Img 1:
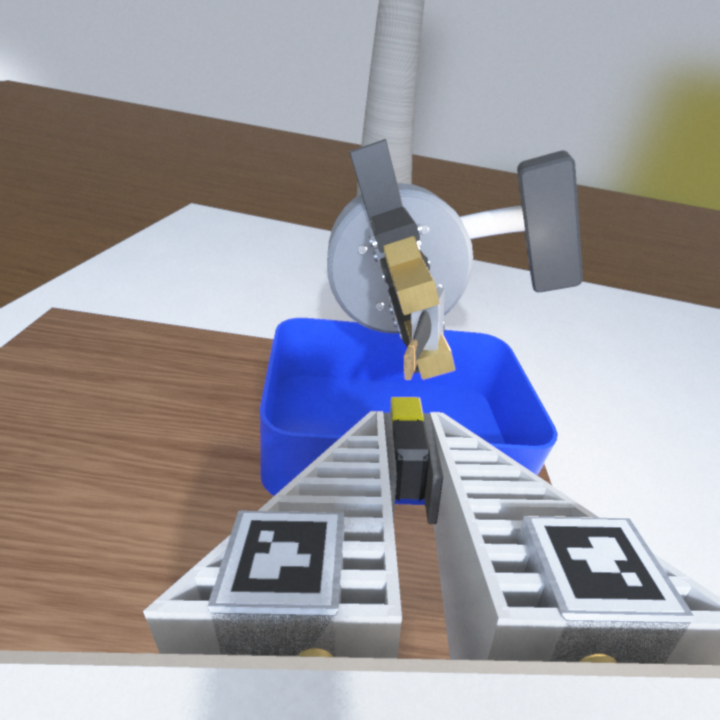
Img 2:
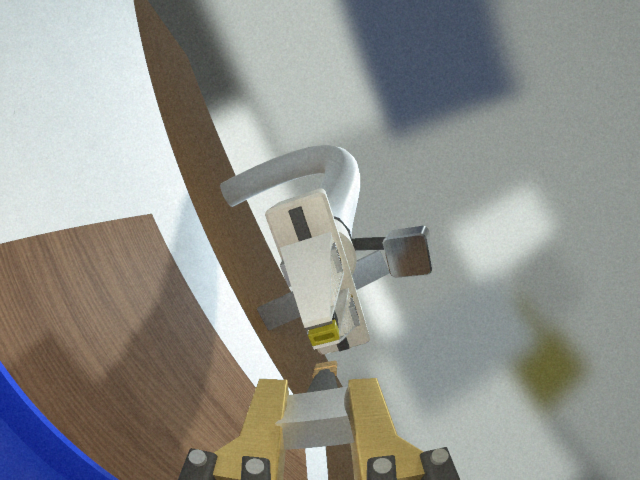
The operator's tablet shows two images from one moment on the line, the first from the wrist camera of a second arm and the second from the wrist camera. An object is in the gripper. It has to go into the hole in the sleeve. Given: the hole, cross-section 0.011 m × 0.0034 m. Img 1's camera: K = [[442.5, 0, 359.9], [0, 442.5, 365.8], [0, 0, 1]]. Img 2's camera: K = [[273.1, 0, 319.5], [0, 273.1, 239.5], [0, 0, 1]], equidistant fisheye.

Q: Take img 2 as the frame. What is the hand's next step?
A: Swing the object's tail end 4° to the right and 16° further from the camera, pivoting on its leading end. Roll it 5° anticlockwise, as seen from its tail end. Shift the object 1 mm to the left and 3 mm further from the camera. Then push it straight in.

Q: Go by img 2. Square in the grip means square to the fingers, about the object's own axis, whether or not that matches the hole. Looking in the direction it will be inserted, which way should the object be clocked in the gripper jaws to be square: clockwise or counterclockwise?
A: Clockwise
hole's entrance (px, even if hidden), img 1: [403, 419]
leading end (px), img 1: [407, 367]
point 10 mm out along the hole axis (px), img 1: [401, 399]
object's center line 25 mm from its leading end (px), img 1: [420, 336]
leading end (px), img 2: [326, 364]
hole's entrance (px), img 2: [323, 337]
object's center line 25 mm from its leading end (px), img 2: [322, 391]
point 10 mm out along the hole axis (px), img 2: [324, 348]
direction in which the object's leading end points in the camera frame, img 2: [0.08, 0.03, 1.00]
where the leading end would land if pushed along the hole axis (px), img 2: [325, 332]
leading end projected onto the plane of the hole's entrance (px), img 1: [414, 414]
